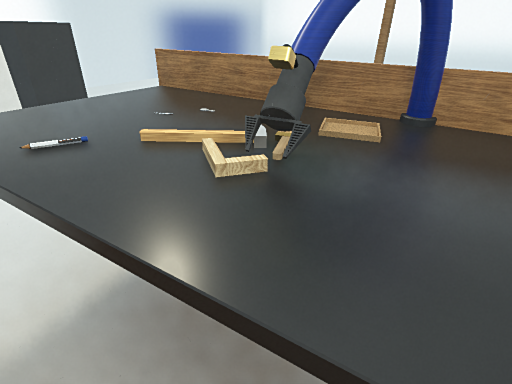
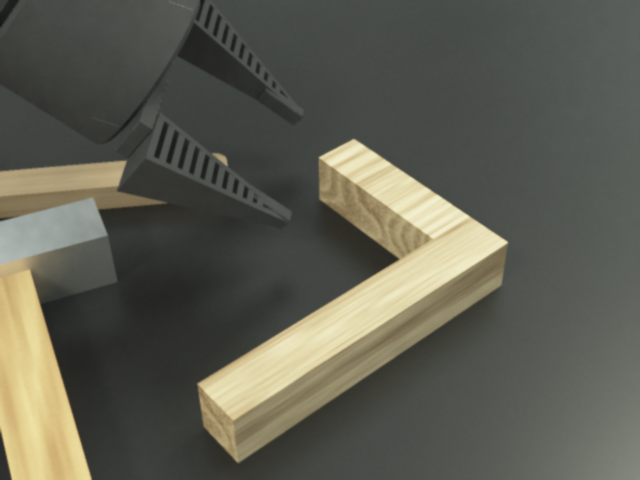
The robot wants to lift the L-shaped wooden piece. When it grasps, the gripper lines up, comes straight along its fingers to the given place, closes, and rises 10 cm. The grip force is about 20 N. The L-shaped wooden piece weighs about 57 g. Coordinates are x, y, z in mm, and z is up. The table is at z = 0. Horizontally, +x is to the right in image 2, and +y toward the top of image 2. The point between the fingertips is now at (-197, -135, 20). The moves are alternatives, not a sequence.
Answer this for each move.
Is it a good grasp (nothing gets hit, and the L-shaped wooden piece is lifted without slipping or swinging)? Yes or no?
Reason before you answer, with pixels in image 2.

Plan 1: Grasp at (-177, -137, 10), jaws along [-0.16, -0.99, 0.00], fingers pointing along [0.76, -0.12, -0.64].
Open fingertips: (327, 234) and (349, 140)
Their height above the table: 10 mm
Way in: clear.
The fingers overlap it by 13 mm from their tips.
They only catch its edge, so the first finger pushes it aside.
Answer: No

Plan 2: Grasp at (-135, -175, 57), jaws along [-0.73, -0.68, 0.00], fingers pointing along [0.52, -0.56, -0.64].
Open fingertips: (390, 187) and (508, 114)
Their height above the table: 57 mm
Way in: clear.
Between the pads: nothing. They close 42 mm to the side of it.
Answer: No

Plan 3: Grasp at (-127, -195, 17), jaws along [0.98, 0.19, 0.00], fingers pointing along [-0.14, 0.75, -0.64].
Open fingertips: (388, 274) and (551, 250)
Their height above the table: 17 mm
Way in: a finger hits the L-shaped wooden piece at (381, 286).
Answer: No

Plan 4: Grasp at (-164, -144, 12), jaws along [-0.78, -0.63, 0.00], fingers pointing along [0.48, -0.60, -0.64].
Open fingertips: (308, 223) and (424, 161)
Their height above the table: 12 mm
Way in: clear.
The fingers overlap it by 20 mm from their tips.
Width at the pads: 20 mm
Once gripped, the pads press on it head-on.
Weight: about 57 g
Center of mass: (373, 284)
The pads can hold that.
Answer: Yes

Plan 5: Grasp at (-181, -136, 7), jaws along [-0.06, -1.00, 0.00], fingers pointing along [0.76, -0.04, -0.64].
Open fingertips: (326, 238) and (333, 144)
Their height above the table: 7 mm
Way in: clear.
The fingers overlap it by 7 mm from their tips.
They meet a corner or a slope.
That's too steep for friction to hold.
Answer: No

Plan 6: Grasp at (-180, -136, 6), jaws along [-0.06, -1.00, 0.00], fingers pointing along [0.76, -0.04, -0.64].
Open fingertips: (328, 242) and (335, 147)
Their height above the table: 6 mm
Way in: clear.
The fingers overlap it by 9 mm from their tips.
They meet a corner or a slope.
That's too steep for friction to hold.
Answer: No
